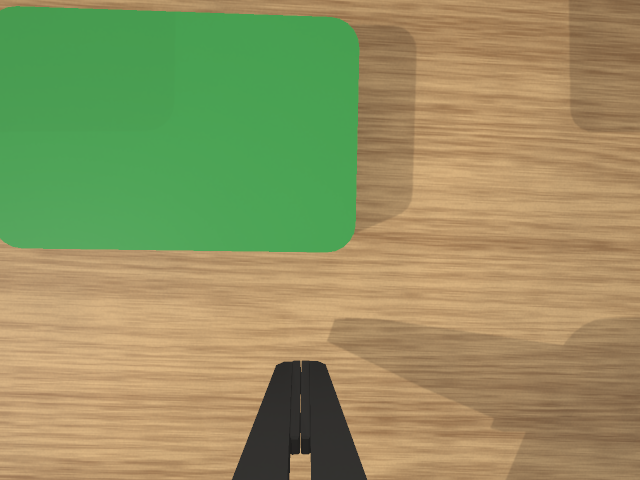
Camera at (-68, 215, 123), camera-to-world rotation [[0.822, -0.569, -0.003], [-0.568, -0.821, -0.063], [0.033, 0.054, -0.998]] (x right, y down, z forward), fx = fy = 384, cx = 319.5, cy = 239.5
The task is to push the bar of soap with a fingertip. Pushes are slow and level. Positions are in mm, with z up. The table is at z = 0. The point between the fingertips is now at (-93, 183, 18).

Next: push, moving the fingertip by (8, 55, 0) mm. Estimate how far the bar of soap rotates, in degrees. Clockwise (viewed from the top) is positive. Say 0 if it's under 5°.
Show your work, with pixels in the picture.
The push goes from (301, 368) to (208, 184).
In the picture, it goes mostly up.
The center of mass is at (192, 143). Projected to the push's height, it's at (186, 139).
The push's line passes through the center of mass.
Pushing up, through the center of mass, slides it with almost no turn.
Answer: 0

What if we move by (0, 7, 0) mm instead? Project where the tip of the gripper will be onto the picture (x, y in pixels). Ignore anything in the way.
(286, 348)

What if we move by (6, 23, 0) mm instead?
(270, 288)

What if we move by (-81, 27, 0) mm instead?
(1, 458)
